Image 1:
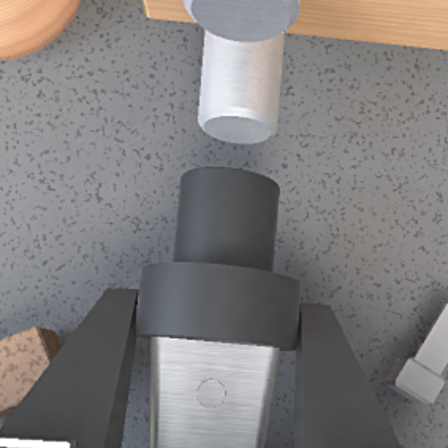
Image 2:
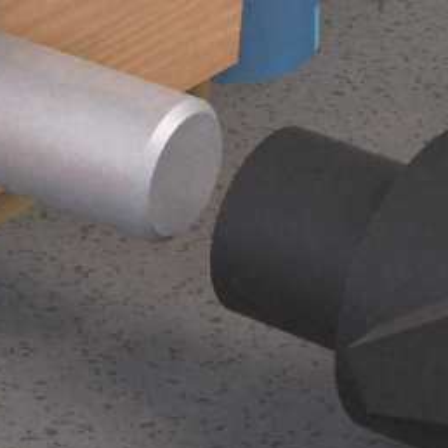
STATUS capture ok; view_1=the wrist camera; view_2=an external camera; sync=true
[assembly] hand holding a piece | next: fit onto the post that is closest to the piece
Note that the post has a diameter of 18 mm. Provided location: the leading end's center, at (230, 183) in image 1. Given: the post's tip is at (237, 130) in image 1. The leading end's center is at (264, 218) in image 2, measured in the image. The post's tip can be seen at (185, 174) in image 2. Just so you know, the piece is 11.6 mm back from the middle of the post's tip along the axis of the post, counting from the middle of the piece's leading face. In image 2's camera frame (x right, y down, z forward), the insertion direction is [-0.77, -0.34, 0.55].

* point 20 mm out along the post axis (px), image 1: (230, 218)
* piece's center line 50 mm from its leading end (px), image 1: (210, 402)
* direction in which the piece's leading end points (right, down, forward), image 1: [0.09, -1.00, 0.01]
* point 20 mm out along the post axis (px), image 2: (329, 225)
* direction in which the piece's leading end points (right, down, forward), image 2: [-0.76, -0.35, 0.55]
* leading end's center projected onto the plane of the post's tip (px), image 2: (181, 189)
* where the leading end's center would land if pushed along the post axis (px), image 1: (234, 133)
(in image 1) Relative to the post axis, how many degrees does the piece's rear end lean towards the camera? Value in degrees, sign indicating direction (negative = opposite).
-1
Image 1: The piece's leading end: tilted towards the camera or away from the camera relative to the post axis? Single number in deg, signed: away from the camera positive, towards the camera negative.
-1
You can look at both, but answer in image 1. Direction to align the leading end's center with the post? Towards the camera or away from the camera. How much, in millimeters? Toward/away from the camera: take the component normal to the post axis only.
towards, 1.7 mm
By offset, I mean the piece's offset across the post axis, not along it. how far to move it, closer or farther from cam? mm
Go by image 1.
closer, 1.7 mm
